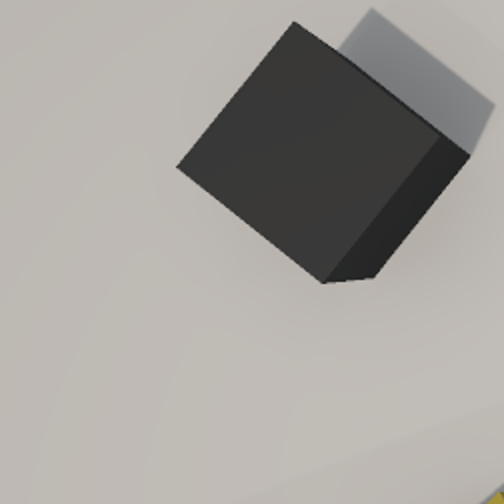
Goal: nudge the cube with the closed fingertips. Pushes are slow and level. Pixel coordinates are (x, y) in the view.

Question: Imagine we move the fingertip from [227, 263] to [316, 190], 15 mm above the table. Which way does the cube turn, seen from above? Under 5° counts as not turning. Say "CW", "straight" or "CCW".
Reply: straight
